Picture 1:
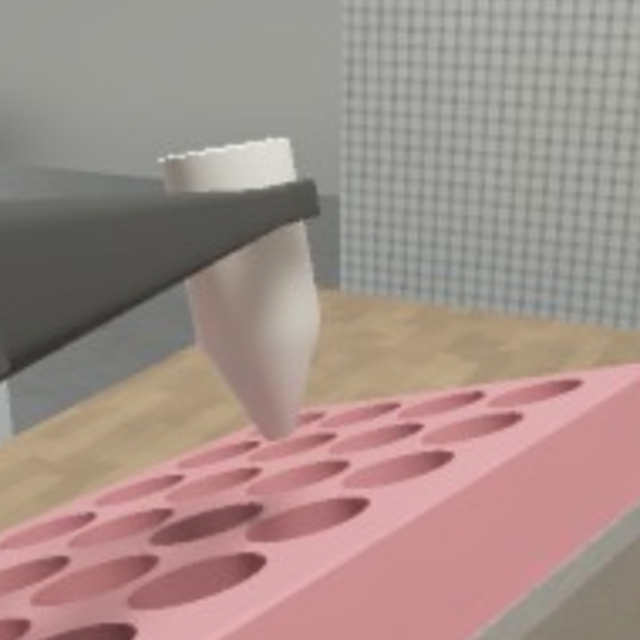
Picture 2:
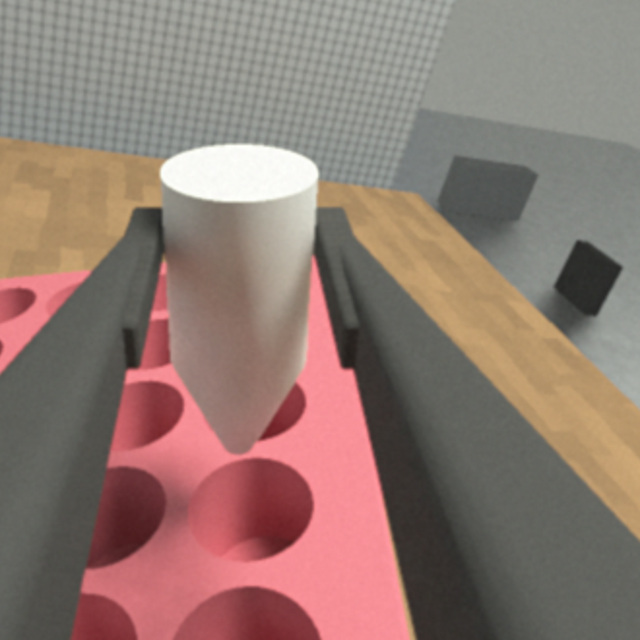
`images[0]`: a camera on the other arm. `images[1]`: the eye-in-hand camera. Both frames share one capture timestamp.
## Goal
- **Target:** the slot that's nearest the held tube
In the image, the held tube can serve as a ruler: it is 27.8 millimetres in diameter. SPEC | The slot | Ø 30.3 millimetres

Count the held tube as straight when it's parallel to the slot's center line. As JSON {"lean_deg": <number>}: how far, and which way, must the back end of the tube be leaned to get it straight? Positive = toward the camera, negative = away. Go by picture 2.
{"lean_deg": -3}
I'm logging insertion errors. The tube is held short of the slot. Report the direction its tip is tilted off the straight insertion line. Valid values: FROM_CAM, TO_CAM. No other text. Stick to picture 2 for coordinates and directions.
FROM_CAM
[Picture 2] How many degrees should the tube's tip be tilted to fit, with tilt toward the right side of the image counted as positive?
8°
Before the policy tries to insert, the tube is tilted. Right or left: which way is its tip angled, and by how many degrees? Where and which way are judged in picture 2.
Left, 8 degrees
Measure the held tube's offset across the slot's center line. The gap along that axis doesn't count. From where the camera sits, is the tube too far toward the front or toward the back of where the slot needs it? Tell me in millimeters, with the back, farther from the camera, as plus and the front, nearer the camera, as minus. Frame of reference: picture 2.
-1 mm
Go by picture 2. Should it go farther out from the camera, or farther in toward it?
Farther out from the camera, 1 mm.
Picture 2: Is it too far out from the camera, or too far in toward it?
Too far in toward the camera, 1 mm.
